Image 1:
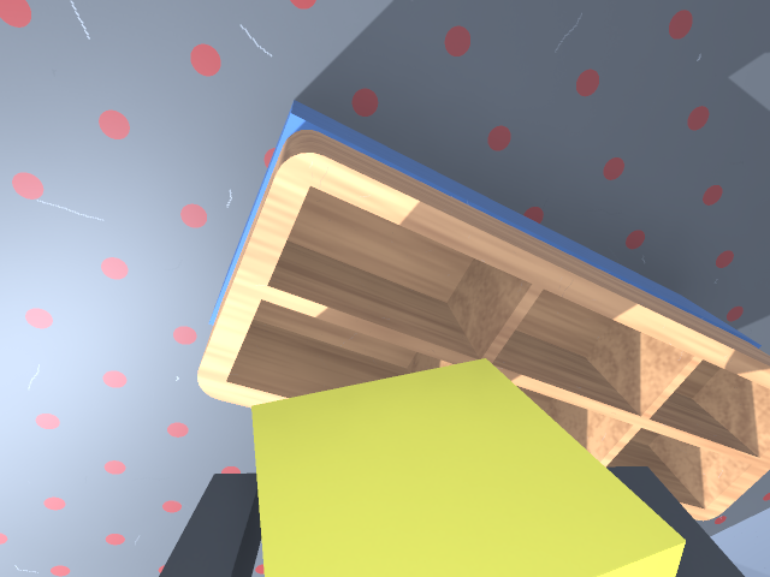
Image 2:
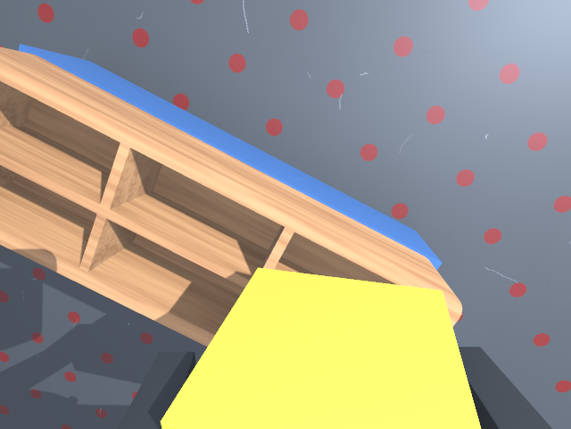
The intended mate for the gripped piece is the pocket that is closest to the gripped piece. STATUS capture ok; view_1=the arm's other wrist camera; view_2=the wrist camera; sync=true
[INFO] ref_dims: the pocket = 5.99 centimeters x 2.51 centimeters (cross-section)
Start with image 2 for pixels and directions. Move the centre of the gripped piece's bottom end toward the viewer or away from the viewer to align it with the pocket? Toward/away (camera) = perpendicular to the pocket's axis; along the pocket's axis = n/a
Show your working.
Image 2: leading end at [342, 306], pocket at [351, 297]
Image 1: leading end at [378, 419], pocket at [355, 375]
Let g be the gap along the axis, d the offset away from image 2's camera, and s the offset to the right in image 2
s ≈ -3.6 mm
In image 2 it looks 2.5 mm out along the axis: 0.51 g + 0.86 d + 0.02 s = 2.5
In image 1 it looks 11.2 mm out along the axis: 0.62 g - 0.78 d + 0.05 s = 11.2
Solving: g = 12.7 mm, d = -4.5 mm
So: Away

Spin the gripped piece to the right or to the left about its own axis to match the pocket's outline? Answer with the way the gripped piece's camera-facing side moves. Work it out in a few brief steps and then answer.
Across its leading end, its midline runs from [259, 294] to [436, 320]
Matched to the pocket, that would run from [266, 263] to [420, 350]
So it's rolled about 27° to the left
So: Right

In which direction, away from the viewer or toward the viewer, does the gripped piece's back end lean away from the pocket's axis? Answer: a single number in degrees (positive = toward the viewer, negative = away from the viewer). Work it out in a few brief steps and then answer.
If it were straight, the gripped piece would be seen about 32° from end-on
It's seen about 38° from end-on
Its back end leans 38 - 32 = 6° away from the viewer, so its leading end points toward the viewer
So: -6

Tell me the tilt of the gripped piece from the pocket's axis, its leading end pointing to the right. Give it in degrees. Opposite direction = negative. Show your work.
Leading end at [342, 306]
30 mm back along its center line: [329, 383]
If it were straight, that would be at [349, 375]
The difference has a component of 21.7 px to the left
At about 4.14 px/mm, that's 21.7 / 4.14 = 5.2 mm
Its back end leans asin(5.2 / 30) = 10° that way, so its leading end points to the right
So: +10
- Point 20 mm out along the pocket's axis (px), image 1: [364, 432]
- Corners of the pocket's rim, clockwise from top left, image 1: [261, 299], [473, 370], [429, 435], [226, 381]
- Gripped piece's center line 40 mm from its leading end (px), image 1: [453, 564]
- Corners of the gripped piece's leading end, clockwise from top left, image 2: [258, 267], [442, 290], [431, 348], [261, 320]
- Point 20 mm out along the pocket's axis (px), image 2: [357, 331]
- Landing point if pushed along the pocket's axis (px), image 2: [340, 287]
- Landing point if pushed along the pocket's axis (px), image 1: [371, 385]
